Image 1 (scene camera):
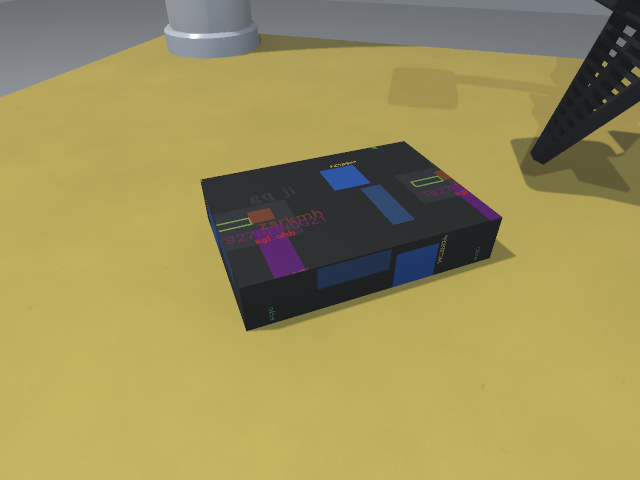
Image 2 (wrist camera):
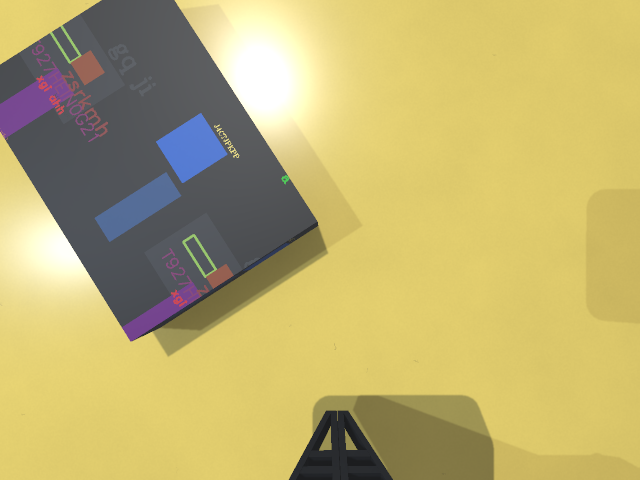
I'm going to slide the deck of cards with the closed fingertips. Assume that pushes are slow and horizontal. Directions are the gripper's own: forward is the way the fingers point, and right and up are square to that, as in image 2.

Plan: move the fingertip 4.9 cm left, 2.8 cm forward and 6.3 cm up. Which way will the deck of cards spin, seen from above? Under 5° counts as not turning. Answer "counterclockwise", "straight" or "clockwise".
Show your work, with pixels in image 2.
The push goes from (336, 417) to (189, 211).
In image 2, it goes mostly up.
The center of mass is at (156, 159). Projected to the push's height, it's at (152, 157).
The push's line passes through the center of mass.
Pushing up, through the center of mass, slides it with almost no turn.
Answer: straight

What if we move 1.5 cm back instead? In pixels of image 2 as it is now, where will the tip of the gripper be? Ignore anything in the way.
(339, 461)

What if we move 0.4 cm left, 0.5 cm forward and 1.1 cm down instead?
(324, 426)
